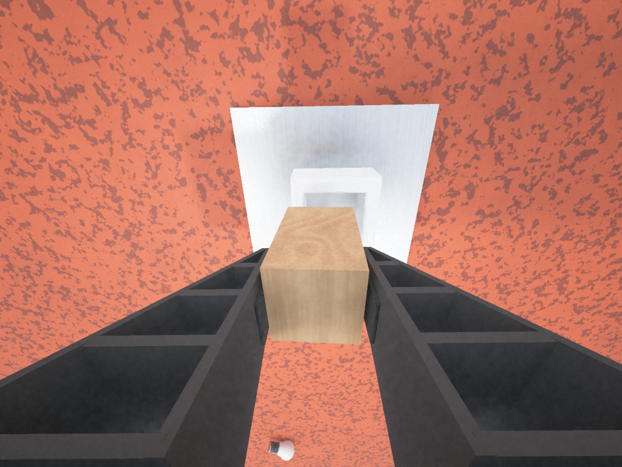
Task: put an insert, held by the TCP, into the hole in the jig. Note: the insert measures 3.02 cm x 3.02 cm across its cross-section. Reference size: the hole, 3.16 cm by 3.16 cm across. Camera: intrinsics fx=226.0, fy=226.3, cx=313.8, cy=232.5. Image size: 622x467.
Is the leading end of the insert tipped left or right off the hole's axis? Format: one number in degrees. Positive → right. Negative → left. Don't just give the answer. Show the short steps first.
Leading end at (320, 235)
30 mm back along its center line: (317, 273)
If it were straight, that would be at (322, 272)
The difference has a component of 4.9 px left
At about 2.65 px/mm, that's 4.9 / 2.65 = 1.8 mm
Its tail end leans asin(1.8 / 30) = 3° that way, so its leading end points right
Answer: 3
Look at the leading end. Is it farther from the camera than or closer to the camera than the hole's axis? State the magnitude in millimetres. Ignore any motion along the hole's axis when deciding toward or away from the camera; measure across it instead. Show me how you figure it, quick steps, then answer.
Leading end at (320, 235), hole at (334, 222)
Gap along the axis ≈ 12.5 mm
Pushed straight in, it lands at (319, 224)
Its miss has a component of 1.1 px farther from the camera
Scale that way ≈ 1.68 px/mm
Offset = 1.1 / 1.68 = 0.7 mm
Answer: farther, 0.7 mm
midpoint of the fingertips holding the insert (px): (316, 264)
